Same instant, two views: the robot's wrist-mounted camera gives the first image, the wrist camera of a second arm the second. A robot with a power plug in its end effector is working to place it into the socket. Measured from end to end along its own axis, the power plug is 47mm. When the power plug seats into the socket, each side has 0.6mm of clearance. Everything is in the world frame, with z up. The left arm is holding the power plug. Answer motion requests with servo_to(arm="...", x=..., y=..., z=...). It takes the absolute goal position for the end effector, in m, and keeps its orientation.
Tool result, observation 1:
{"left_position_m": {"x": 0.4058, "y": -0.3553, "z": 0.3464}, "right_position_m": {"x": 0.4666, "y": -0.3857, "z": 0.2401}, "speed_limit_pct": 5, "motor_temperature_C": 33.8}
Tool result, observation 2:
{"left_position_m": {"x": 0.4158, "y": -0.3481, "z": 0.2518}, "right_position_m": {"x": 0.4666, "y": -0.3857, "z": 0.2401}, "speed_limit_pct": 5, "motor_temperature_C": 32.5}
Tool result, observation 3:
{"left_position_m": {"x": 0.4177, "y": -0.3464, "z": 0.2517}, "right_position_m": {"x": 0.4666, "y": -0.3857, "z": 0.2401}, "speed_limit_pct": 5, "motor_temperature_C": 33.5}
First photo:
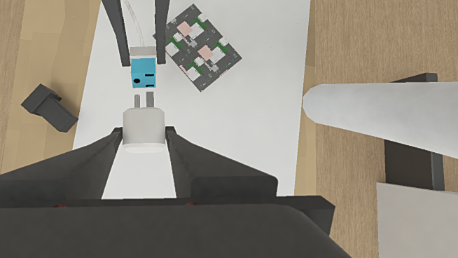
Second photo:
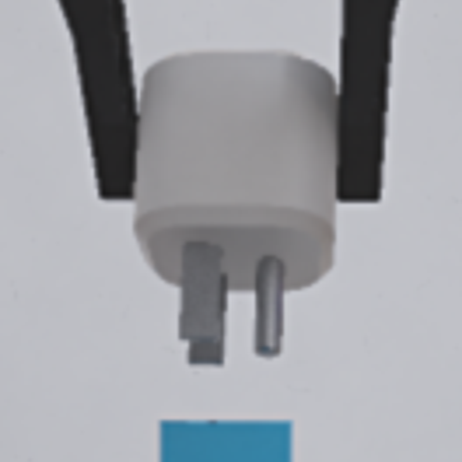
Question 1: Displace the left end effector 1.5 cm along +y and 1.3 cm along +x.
servo_to(arm="left", x=0.4307, y=-0.3314, z=0.2517)
